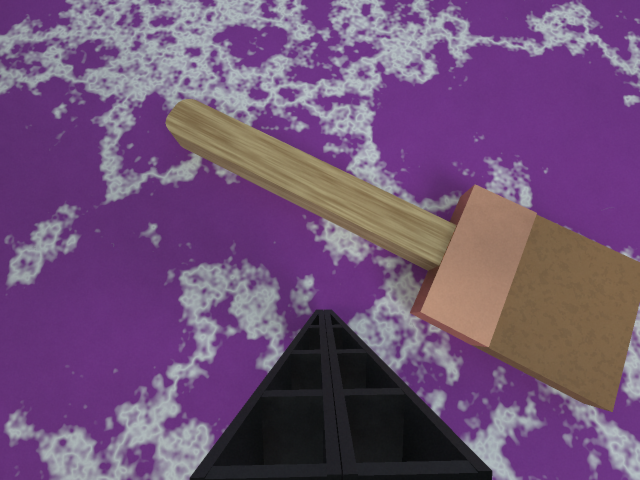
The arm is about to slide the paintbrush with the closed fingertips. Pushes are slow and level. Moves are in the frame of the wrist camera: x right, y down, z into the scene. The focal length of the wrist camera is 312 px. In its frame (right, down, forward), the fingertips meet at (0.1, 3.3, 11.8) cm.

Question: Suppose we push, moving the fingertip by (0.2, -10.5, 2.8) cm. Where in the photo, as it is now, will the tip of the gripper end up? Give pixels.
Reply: (327, 87)

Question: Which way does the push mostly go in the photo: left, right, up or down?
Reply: up

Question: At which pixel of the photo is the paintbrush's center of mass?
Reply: (436, 245)

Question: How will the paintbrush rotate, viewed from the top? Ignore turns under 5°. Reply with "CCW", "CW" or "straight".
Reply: CW
